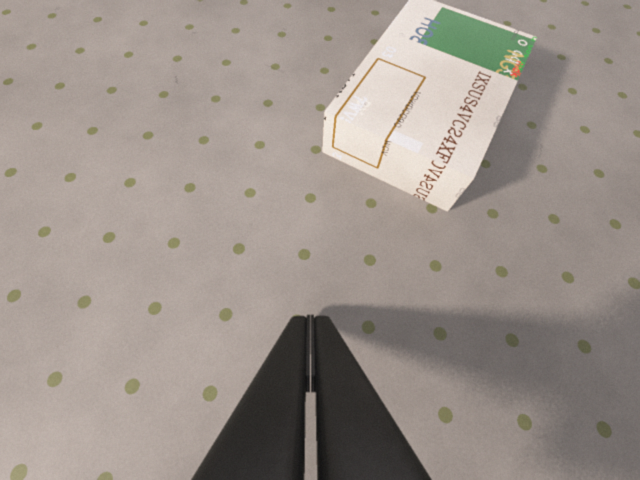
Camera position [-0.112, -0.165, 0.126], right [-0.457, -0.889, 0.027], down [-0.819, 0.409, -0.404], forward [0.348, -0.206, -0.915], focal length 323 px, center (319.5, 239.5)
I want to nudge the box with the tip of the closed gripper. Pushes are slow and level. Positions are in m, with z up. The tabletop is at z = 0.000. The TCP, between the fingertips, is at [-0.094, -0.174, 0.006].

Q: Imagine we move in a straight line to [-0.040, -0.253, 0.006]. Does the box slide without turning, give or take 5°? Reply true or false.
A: true

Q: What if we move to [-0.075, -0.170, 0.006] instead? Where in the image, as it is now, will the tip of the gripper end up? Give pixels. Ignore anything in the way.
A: [277, 281]

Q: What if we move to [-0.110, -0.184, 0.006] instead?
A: [355, 350]
